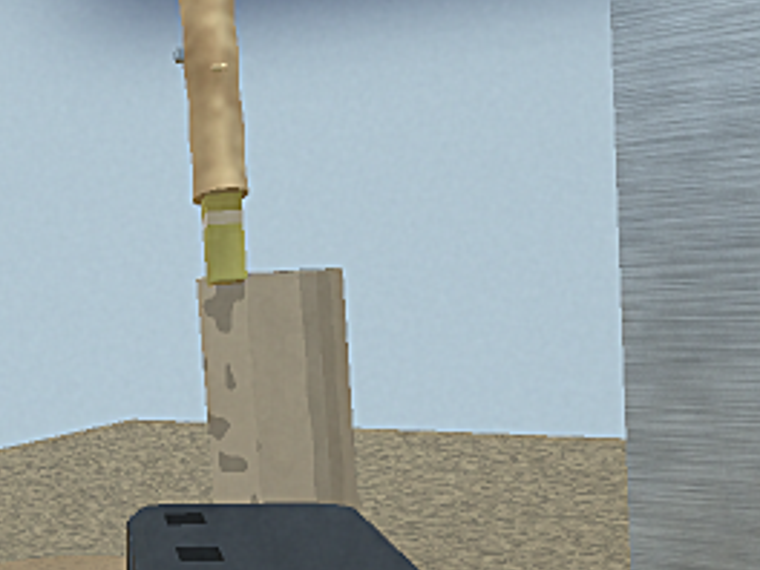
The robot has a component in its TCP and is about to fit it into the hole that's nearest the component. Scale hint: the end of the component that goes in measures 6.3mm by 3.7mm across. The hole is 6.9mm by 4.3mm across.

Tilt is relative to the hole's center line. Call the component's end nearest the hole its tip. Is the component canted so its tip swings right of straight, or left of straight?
Right

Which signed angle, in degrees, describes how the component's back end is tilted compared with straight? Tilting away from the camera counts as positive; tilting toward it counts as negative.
+6°

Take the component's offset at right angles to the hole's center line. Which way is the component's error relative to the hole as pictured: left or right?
Right

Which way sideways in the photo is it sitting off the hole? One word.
right

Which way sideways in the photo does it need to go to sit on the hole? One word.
left
